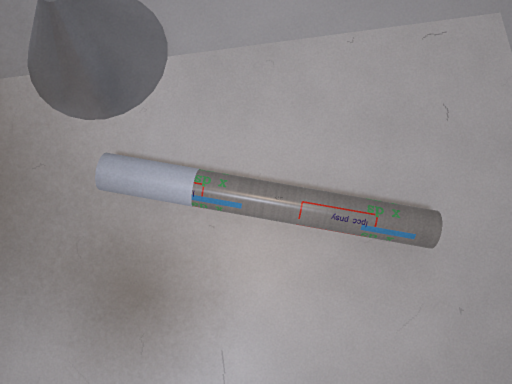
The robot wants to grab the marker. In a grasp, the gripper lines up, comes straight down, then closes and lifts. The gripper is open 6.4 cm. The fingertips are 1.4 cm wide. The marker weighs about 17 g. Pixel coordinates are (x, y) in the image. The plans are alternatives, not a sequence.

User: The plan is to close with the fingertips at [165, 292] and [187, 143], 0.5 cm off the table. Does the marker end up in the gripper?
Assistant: Yes

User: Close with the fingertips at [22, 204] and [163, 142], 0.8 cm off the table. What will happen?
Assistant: A finger catches its edge, and pushes it aside.

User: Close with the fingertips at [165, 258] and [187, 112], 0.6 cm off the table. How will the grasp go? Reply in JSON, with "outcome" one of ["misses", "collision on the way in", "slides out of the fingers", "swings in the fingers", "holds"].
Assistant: {"outcome": "holds"}

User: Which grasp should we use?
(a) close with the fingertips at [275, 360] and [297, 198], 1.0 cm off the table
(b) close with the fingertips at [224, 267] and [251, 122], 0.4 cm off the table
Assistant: (b)

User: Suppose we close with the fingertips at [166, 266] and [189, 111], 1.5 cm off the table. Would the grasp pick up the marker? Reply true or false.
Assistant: false

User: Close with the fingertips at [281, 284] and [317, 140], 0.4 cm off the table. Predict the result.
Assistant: It's held firmly, and lifts cleanly.

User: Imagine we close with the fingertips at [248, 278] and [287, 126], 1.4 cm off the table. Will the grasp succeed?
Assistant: No

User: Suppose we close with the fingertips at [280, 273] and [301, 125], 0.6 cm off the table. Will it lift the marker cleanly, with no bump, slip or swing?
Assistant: Yes.

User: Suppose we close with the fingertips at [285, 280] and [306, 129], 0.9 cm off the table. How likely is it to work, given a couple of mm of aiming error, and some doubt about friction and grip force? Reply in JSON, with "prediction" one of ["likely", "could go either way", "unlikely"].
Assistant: {"prediction": "could go either way"}

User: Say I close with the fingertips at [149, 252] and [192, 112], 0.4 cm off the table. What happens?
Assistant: It's held firmly, and lifts cleanly.
